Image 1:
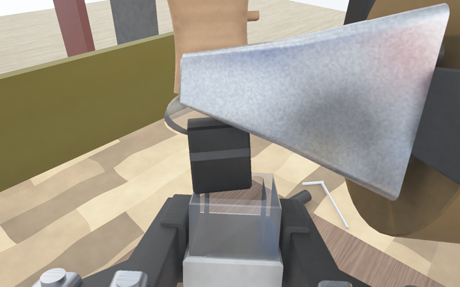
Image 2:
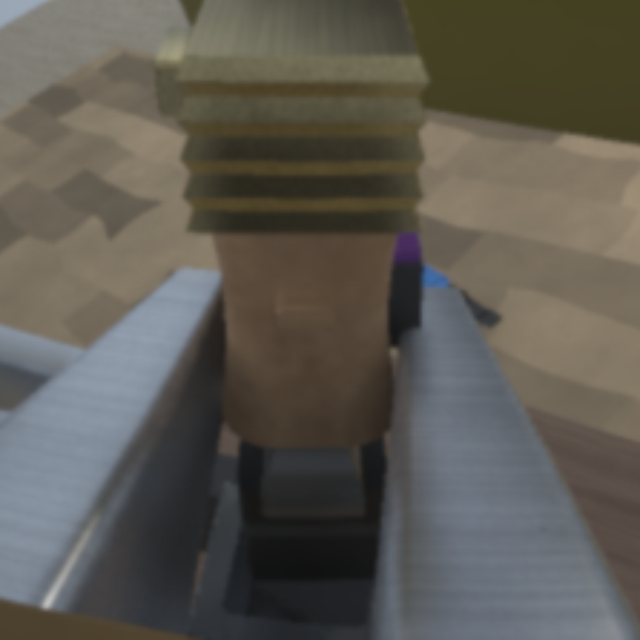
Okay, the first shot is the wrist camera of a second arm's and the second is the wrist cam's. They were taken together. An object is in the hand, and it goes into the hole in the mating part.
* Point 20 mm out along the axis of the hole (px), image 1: [238, 120]
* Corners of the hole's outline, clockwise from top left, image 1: [209, 174], [263, 176], [267, 200], [203, 197]
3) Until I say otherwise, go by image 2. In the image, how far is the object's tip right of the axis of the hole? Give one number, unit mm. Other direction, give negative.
2.2
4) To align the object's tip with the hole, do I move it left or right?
Left
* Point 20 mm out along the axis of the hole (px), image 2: [291, 473]
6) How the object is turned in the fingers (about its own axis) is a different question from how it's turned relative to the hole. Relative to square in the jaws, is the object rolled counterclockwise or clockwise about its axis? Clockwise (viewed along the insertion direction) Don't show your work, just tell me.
Counterclockwise
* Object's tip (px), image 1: [220, 180]
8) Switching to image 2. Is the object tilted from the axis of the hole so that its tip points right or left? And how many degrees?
1° left
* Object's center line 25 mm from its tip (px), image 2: [310, 395]
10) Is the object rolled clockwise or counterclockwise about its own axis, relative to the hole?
Counterclockwise
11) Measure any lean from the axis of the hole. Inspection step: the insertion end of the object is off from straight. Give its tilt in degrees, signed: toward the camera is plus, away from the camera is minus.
5°
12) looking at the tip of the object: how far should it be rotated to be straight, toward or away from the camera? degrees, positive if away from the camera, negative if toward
+5°
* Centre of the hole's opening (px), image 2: [301, 565]
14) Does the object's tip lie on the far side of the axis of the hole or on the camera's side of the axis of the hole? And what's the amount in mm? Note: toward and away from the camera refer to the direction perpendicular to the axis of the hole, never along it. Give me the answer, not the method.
4.3 mm to the far side
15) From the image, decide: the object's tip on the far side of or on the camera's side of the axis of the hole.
Far side
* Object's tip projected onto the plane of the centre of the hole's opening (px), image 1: [220, 183]
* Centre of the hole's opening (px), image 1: [235, 186]
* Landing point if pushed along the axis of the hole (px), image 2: [316, 537]
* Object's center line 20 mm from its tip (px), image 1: [216, 115]
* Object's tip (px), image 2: [316, 533]
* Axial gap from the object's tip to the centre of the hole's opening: 0.9 mm
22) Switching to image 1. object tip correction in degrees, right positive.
-5
